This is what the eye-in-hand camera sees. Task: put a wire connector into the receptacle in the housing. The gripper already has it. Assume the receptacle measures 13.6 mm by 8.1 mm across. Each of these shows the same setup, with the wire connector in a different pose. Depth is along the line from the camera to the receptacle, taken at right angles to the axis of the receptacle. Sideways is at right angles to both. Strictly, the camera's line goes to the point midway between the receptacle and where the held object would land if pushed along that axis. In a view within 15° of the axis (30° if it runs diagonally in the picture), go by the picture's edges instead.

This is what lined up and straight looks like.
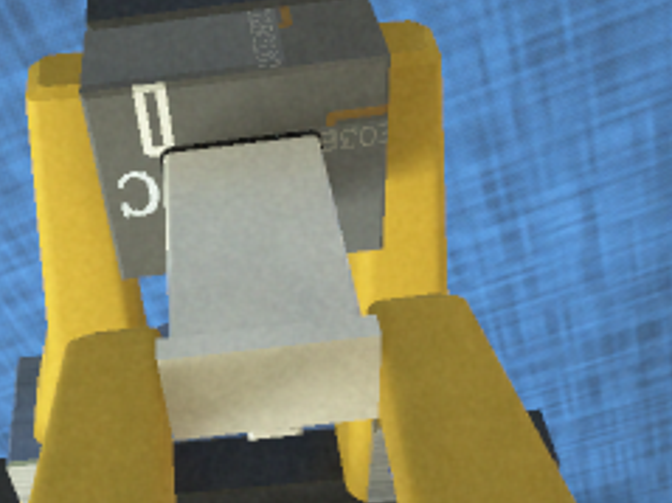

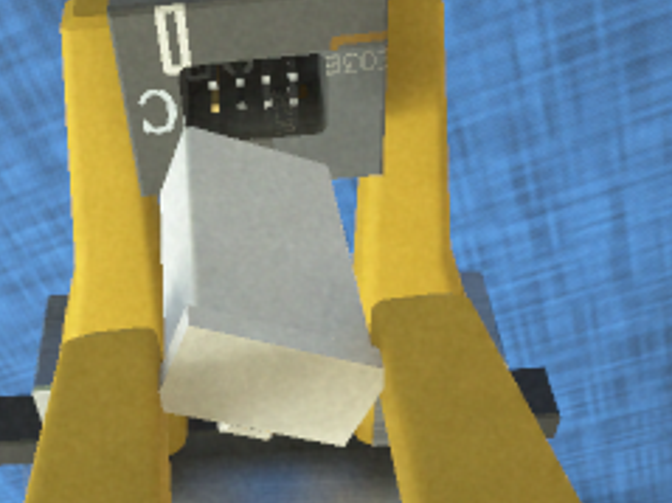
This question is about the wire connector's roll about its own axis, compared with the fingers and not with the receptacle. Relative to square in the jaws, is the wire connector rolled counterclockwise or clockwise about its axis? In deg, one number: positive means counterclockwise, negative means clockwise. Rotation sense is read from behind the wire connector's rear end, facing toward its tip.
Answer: -25
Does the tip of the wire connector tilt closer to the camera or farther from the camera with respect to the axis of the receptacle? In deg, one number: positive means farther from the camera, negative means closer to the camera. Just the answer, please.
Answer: -1
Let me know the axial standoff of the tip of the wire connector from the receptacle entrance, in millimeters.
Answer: 12.0

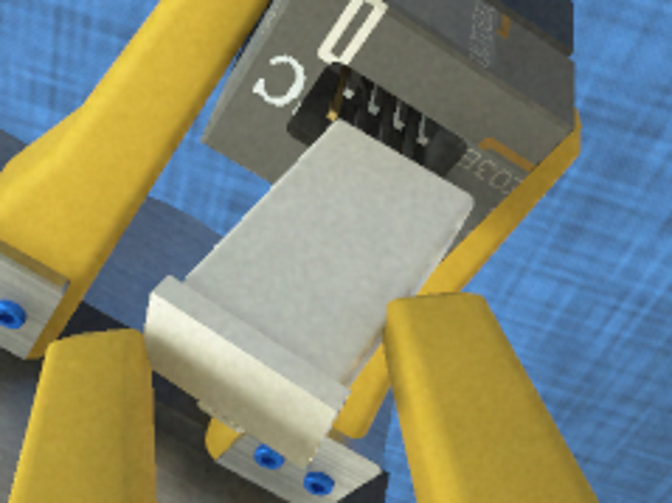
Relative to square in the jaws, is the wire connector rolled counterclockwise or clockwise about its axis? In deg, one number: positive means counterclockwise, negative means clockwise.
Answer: -19
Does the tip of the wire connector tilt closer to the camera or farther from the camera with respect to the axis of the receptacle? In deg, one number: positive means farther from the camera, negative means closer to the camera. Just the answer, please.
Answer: -3
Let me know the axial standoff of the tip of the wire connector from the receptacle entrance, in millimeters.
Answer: 3.5

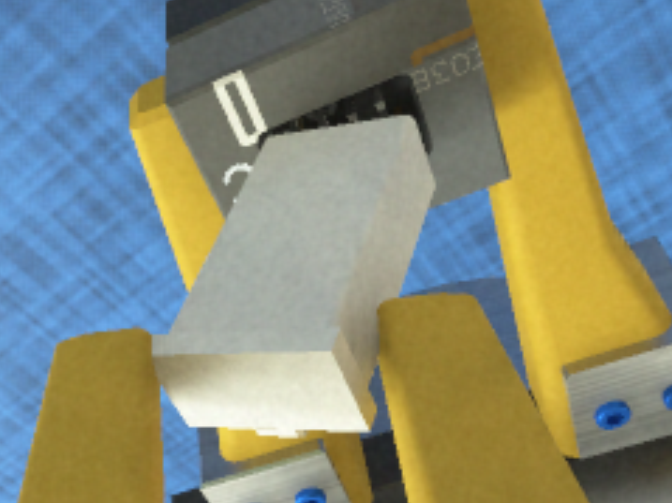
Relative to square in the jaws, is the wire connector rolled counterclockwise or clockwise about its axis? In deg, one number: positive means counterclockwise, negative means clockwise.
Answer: +20
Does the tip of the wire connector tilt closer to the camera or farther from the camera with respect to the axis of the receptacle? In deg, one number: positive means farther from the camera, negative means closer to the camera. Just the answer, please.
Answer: -3
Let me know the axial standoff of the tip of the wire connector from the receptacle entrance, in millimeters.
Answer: 2.8

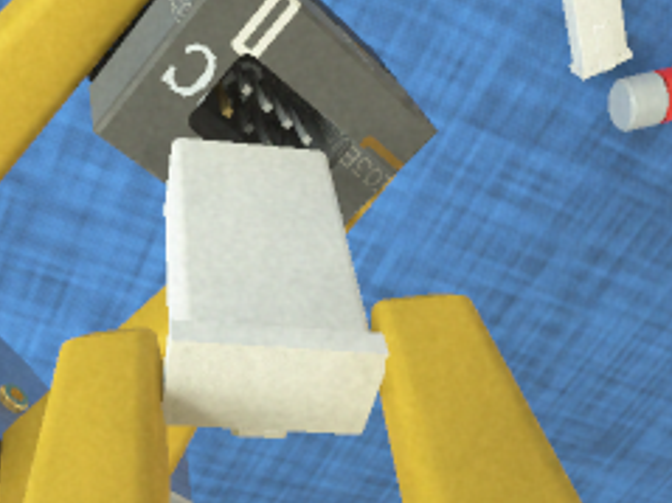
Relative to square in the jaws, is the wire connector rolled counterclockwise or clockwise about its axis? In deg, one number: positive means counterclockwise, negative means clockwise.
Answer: -14
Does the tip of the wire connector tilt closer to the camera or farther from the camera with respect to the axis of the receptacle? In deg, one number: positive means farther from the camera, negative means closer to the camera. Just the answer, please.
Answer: -5
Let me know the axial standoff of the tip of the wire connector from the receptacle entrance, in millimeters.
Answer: 4.6

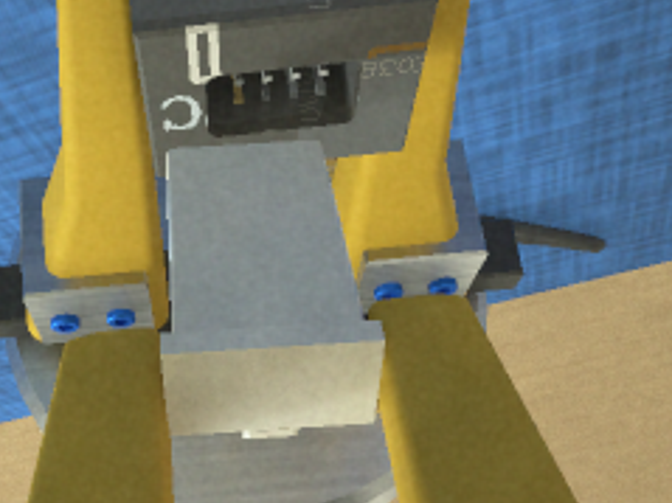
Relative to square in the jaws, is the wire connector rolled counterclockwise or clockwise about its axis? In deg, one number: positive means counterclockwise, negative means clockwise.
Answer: -4
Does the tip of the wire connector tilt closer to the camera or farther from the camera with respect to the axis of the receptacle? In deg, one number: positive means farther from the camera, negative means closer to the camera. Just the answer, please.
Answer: +21
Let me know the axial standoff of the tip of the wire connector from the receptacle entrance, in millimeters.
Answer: 8.2

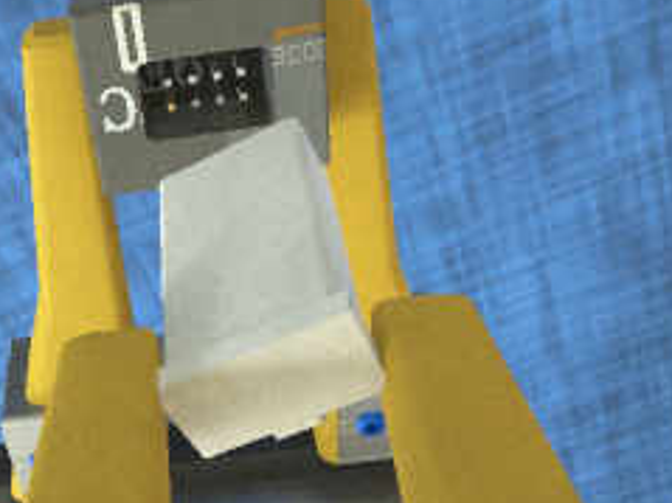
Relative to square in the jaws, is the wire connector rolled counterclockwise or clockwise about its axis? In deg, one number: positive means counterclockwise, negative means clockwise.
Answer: +22
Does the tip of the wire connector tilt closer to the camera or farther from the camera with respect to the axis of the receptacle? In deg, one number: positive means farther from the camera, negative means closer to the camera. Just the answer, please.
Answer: -9
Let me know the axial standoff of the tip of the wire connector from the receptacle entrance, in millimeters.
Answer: 19.0
